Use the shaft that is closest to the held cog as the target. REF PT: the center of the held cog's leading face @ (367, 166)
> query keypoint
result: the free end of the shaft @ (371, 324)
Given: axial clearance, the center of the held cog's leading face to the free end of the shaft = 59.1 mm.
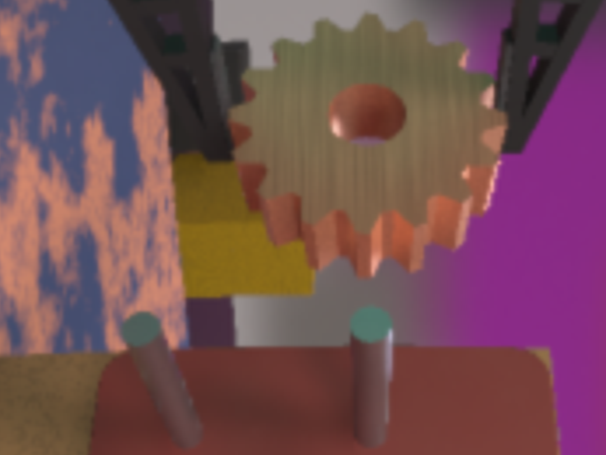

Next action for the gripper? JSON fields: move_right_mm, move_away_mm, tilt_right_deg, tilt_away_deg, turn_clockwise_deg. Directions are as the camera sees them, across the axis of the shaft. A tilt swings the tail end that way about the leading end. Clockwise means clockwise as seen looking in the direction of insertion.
{"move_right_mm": 0.7, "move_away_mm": 3.0, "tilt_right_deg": 0, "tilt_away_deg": 10, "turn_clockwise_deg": 0}

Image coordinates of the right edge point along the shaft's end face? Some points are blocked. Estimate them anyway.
(392, 324)

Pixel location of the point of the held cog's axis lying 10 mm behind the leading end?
(367, 135)

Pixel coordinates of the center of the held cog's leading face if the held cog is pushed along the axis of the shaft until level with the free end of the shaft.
(368, 335)
